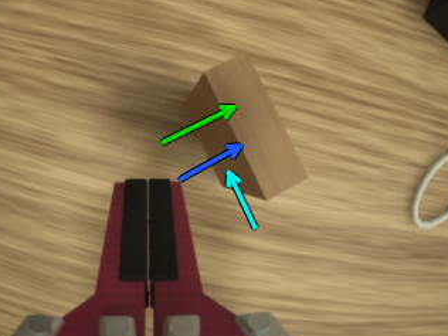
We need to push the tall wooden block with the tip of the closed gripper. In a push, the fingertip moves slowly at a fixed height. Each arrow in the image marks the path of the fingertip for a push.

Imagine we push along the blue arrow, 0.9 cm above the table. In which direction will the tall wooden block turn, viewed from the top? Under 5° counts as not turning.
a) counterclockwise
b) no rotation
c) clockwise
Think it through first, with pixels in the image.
The push goes from (180, 178) to (240, 146).
In the image, it goes mostly right.
The center of mass is at (232, 134). Projected to the push's height, it's at (218, 139).
The push's line passes below the center of mass.
Pushing right, below the center of mass, turns it counterclockwise.
Answer: a
